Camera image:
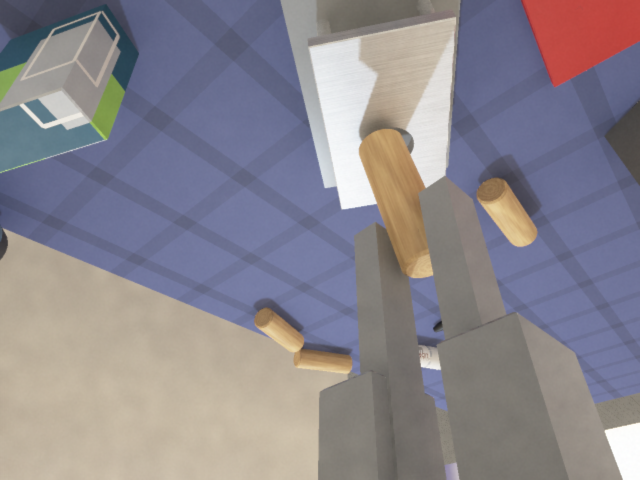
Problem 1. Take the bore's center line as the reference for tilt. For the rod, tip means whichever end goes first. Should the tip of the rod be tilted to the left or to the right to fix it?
The tip should be tilted to the right.
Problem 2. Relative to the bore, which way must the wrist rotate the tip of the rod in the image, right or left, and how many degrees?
Right, 7 degrees
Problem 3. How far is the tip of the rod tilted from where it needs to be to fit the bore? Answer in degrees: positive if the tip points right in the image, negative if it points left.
-7°
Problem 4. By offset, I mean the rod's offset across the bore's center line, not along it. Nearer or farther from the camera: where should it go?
farther
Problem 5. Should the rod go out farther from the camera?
Yes
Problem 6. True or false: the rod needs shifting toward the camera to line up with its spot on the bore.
False
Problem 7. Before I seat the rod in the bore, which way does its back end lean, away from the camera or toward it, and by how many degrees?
Away from the camera, by 6 degrees.
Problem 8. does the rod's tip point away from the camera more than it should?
no
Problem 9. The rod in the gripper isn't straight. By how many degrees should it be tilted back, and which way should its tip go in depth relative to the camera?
6°, tip away from the camera
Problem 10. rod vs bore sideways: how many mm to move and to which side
3.4 mm, right
